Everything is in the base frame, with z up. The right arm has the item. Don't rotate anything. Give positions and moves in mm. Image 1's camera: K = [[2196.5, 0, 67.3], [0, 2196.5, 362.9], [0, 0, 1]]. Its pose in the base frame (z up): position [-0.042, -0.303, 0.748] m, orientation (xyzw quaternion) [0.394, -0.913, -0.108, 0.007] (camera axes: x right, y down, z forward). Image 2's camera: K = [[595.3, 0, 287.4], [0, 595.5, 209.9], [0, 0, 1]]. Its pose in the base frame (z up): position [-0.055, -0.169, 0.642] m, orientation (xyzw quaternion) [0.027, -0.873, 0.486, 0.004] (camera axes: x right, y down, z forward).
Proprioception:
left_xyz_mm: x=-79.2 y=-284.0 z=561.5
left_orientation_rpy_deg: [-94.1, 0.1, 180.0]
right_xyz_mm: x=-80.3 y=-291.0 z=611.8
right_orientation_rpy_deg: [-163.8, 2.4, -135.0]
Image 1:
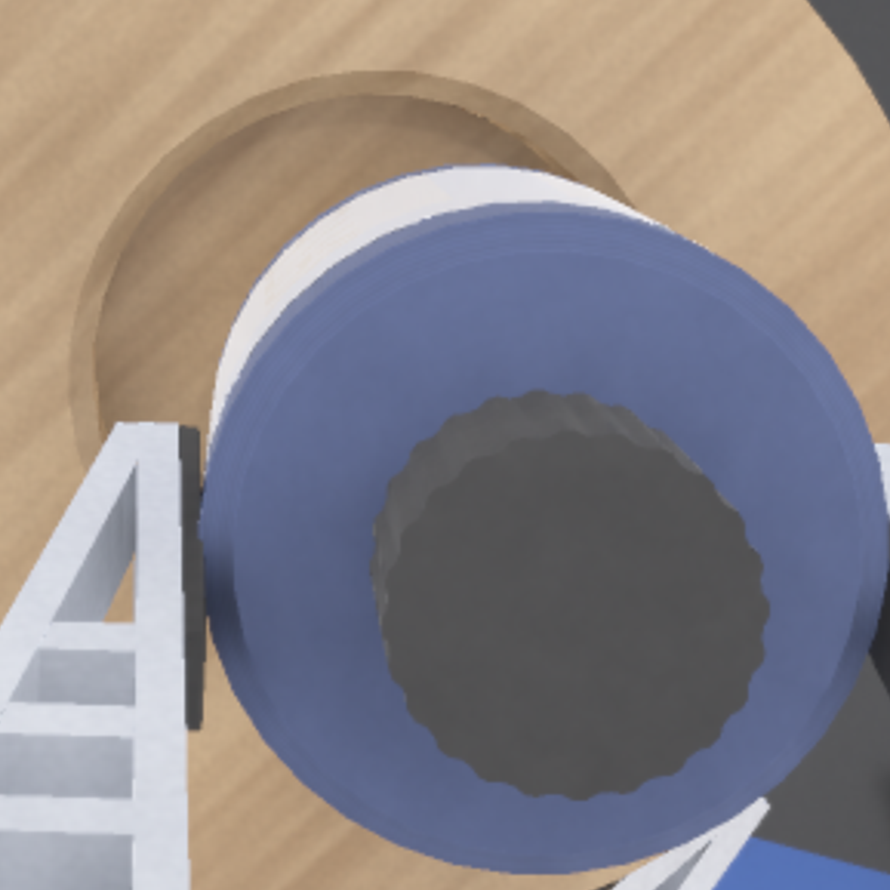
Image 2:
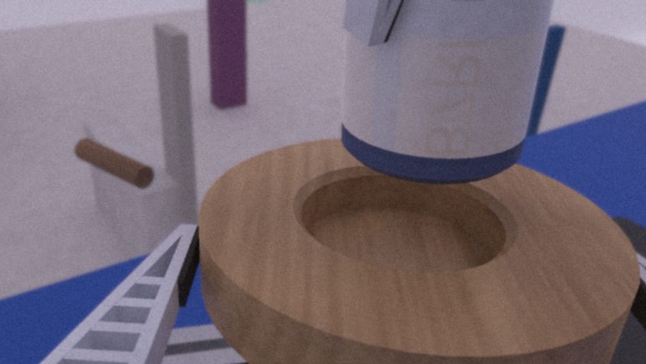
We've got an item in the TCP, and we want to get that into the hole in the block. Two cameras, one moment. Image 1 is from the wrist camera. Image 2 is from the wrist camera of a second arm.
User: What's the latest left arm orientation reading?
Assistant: [-94.1, 0.1, 180.0]
